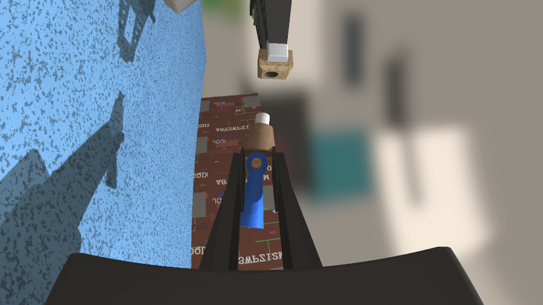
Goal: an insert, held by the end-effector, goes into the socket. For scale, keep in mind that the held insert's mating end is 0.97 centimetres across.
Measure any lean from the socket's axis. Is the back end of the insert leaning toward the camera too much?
Yes
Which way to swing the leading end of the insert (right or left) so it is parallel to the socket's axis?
left
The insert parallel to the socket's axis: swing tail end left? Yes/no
no
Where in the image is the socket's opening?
(271, 74)
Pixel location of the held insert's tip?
(262, 115)
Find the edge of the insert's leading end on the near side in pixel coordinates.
(262, 112)
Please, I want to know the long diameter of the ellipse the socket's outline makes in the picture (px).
14 px
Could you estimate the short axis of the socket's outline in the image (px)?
6 px
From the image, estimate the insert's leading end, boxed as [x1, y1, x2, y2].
[256, 112, 269, 118]
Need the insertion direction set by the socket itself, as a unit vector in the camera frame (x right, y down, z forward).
[-0.02, -0.99, 0.14]
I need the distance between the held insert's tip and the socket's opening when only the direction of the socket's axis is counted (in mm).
30 mm
